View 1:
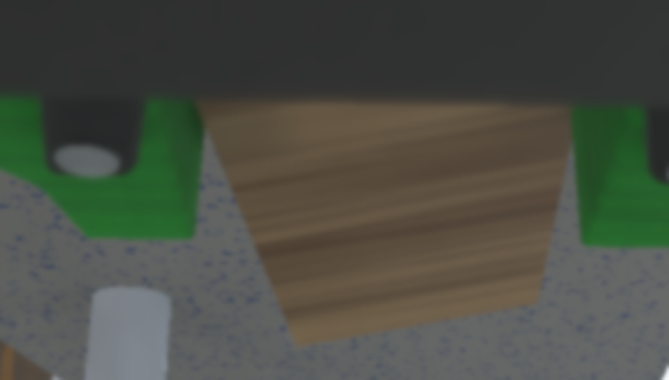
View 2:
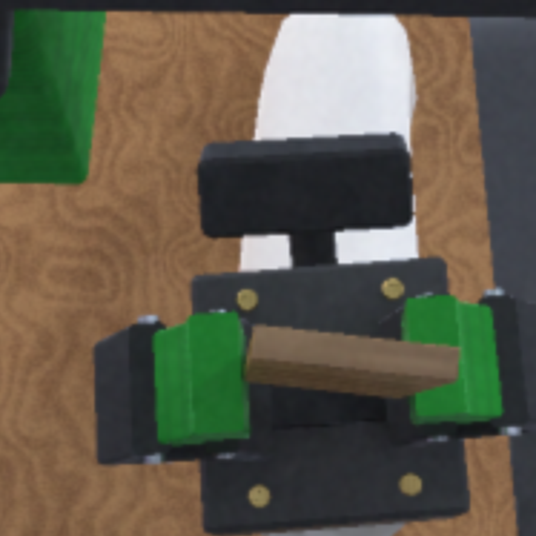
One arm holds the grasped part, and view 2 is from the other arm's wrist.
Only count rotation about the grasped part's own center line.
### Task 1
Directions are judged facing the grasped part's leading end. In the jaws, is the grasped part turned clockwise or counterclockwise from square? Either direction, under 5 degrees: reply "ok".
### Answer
clockwise
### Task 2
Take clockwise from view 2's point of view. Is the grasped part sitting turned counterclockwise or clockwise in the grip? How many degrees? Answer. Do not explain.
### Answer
clockwise, 10 degrees
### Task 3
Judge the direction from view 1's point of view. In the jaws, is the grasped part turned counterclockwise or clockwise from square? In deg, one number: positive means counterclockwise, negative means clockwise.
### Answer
10
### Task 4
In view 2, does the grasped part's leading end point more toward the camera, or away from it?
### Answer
toward
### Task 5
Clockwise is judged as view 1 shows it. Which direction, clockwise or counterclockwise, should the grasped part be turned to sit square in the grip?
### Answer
clockwise
